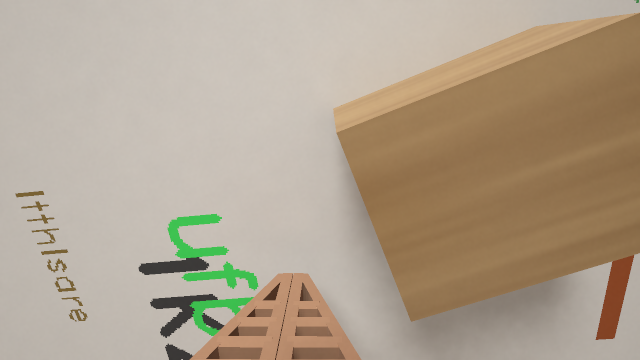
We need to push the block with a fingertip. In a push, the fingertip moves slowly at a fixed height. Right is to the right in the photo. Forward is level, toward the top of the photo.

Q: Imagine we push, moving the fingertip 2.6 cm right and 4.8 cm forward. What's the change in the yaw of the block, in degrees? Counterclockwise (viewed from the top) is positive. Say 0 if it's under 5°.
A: -26

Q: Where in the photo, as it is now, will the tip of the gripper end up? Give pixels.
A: (392, 126)

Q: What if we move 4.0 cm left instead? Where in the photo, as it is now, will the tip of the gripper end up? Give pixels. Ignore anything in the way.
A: (163, 282)
